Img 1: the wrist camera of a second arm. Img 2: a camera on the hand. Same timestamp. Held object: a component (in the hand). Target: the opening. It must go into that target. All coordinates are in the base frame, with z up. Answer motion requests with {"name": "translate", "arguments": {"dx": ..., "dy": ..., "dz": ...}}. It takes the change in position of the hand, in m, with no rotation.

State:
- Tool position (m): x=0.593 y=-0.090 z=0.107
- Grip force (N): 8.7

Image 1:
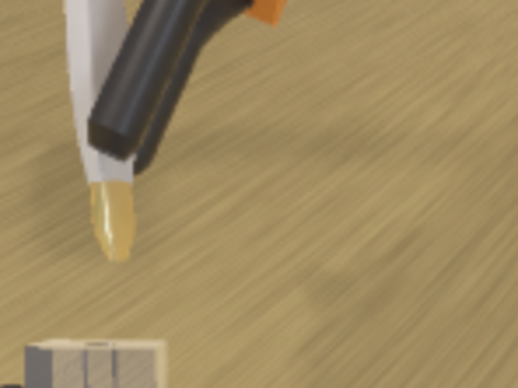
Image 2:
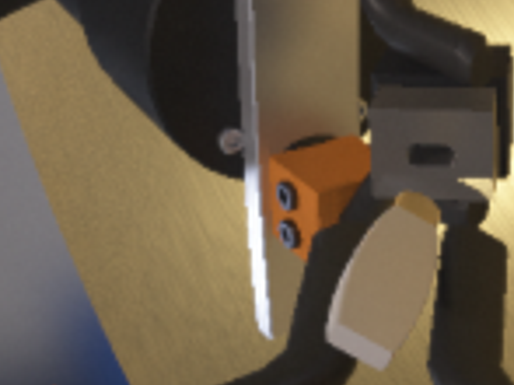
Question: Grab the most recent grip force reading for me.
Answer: 8.7 N
